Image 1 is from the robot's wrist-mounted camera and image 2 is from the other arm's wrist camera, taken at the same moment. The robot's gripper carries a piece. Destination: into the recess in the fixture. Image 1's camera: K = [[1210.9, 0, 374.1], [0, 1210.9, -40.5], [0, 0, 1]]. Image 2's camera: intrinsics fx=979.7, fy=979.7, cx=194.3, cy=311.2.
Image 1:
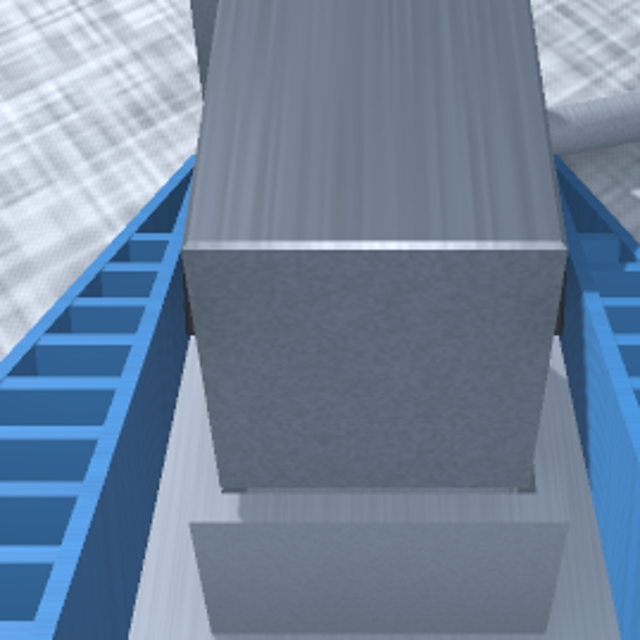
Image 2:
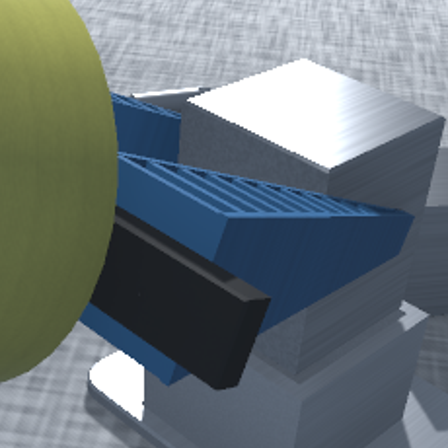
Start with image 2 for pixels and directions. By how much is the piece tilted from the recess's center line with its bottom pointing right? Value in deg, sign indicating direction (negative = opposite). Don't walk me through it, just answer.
0.0

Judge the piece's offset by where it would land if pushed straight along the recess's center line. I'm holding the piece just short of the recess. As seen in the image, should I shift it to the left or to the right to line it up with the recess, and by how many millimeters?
To the right, 1 mm

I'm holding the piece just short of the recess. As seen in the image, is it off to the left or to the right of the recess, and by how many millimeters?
To the left, 1 mm

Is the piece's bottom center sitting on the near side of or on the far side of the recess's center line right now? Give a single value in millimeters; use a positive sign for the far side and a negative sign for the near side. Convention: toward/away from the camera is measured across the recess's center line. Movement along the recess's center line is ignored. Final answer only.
0

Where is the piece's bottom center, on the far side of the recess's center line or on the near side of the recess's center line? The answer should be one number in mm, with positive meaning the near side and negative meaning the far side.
0

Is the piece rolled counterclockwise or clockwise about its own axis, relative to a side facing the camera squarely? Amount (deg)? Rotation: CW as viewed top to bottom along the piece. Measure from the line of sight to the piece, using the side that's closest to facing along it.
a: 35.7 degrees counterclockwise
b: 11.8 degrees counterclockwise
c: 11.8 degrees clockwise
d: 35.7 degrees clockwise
d
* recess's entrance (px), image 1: (378, 353)
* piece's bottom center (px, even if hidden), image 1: (374, 353)
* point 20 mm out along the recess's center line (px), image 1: (378, 279)
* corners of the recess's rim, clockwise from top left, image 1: (247, 237), (509, 237), (536, 493), (221, 493)
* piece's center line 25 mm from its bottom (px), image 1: (374, 258)
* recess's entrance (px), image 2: (289, 307)
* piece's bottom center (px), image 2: (285, 302)
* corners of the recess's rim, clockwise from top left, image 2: (170, 300), (280, 243), (407, 313), (299, 384)
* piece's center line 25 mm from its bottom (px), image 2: (297, 224)
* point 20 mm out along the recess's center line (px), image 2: (298, 246)
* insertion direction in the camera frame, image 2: [-0.07, 0.81, 0.59]
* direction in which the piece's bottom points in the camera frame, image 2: [-0.07, 0.81, 0.59]
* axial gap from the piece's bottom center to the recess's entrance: 2 mm
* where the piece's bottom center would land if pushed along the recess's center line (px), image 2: (285, 307)
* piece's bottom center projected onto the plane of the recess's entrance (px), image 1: (374, 359)
